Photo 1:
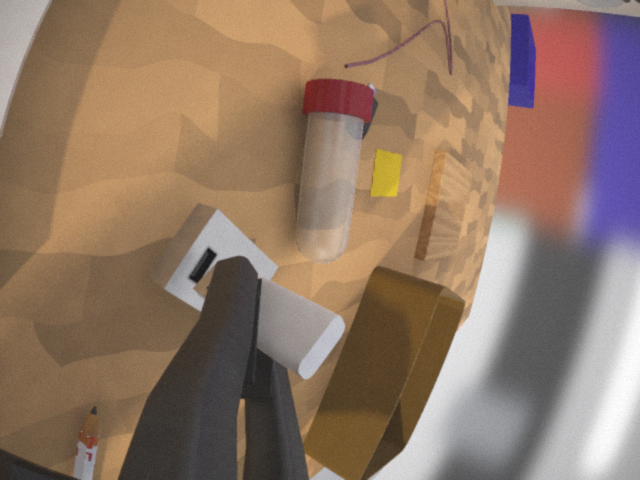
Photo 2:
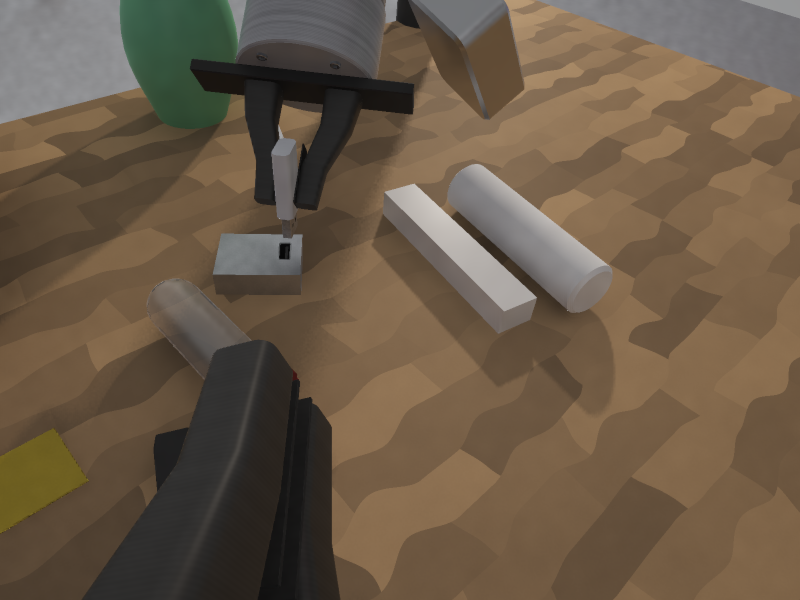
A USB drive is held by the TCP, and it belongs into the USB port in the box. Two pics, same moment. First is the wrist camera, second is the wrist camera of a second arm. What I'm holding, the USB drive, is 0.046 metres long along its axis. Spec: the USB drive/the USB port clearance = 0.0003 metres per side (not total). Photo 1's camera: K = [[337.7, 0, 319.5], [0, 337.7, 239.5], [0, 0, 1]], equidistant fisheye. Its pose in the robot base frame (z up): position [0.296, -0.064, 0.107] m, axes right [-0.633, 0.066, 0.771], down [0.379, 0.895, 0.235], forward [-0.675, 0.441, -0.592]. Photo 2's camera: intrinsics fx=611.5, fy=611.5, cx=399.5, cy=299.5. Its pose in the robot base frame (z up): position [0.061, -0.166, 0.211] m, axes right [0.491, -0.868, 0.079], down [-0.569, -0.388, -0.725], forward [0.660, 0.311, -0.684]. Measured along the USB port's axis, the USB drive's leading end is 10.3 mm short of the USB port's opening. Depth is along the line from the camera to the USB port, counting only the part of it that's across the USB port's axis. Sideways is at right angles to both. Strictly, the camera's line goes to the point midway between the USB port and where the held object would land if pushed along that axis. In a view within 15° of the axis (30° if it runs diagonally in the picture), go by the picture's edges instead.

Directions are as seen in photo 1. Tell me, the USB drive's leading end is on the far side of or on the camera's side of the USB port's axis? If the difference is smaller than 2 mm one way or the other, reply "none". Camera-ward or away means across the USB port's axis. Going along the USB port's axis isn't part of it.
Camera's side
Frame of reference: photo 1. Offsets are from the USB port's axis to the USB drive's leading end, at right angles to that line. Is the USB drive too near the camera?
Yes
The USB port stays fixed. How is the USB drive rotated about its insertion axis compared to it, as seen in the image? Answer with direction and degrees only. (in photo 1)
clockwise 11 degrees
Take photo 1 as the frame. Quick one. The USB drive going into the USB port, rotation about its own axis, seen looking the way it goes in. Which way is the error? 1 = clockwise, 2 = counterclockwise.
1
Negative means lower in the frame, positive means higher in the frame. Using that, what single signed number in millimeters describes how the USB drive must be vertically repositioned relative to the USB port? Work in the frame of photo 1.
+3 mm
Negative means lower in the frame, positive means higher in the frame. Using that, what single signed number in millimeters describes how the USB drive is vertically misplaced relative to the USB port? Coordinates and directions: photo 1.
-3 mm
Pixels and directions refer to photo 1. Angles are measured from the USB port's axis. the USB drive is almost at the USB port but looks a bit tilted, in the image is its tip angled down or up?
its tip is angled up.
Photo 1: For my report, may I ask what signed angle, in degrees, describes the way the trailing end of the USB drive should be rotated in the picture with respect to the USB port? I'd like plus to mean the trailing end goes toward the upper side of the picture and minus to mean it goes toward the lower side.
+2°
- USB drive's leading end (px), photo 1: (208, 278)
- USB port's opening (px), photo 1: (202, 265)
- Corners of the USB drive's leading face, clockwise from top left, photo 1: (218, 260), (224, 268), (200, 296), (192, 288)
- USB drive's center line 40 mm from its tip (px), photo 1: (303, 336)
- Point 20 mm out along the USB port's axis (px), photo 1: (238, 285)
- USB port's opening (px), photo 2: (284, 251)
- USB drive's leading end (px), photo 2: (290, 231)
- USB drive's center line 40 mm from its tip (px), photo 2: (284, 159)
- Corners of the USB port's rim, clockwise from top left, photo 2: (280, 243), (290, 243), (289, 259), (278, 259)
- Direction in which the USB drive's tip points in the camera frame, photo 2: [-0.06, 0.75, 0.66]
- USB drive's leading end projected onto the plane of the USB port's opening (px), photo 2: (291, 247)
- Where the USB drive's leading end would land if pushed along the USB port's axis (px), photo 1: (192, 268)
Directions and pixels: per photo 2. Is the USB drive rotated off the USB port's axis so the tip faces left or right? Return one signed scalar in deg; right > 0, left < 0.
+1
